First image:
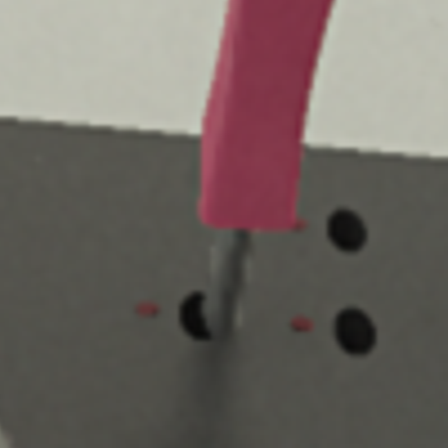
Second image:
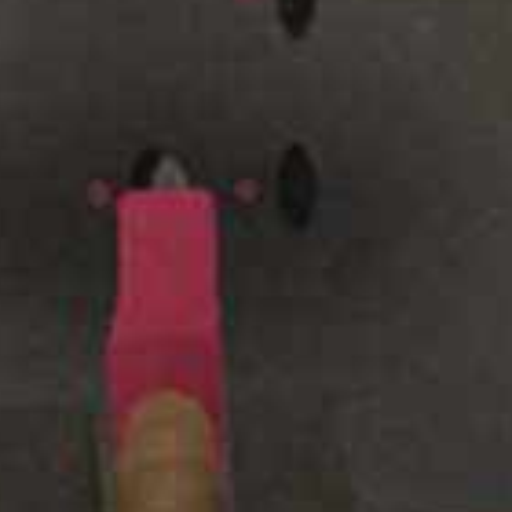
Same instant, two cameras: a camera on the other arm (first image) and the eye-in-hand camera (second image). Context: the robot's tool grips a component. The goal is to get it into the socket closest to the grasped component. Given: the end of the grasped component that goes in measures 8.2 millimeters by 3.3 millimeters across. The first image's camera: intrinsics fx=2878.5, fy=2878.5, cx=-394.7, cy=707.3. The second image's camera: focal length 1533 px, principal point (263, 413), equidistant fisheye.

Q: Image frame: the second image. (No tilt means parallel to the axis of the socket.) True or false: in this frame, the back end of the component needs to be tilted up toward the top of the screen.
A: True
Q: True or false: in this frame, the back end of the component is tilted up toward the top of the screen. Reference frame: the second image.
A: False
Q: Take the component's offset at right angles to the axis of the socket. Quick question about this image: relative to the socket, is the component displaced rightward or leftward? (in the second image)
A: It's displaced rightward.
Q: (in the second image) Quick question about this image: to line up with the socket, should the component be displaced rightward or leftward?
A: It should be displaced leftward.
